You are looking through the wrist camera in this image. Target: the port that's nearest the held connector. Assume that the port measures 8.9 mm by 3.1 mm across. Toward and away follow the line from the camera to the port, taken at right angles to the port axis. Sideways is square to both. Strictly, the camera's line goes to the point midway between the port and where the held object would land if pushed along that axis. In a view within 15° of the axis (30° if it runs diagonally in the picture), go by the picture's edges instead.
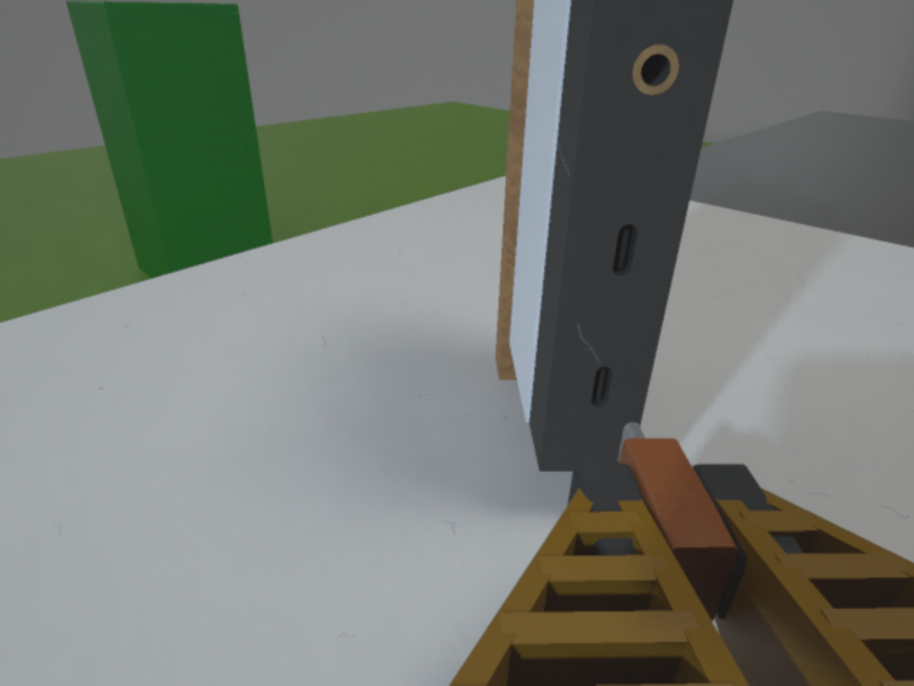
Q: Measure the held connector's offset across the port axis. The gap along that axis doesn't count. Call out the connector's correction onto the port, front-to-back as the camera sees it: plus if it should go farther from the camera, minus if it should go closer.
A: +1.8 mm
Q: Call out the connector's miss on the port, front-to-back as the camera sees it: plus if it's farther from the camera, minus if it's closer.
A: -1.8 mm
